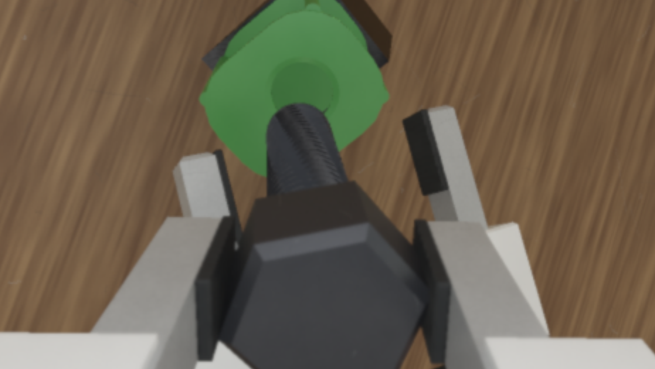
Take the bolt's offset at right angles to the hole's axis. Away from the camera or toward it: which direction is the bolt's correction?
Toward the camera.
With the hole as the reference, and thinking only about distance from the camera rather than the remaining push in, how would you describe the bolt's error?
Further from the camera than the target
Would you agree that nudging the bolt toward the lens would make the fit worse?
No
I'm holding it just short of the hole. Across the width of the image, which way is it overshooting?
To the left.
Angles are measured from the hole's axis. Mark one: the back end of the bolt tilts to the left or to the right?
right
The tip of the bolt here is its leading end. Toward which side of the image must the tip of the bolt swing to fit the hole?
Right
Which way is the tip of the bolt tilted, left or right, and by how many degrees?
Left, 3 degrees
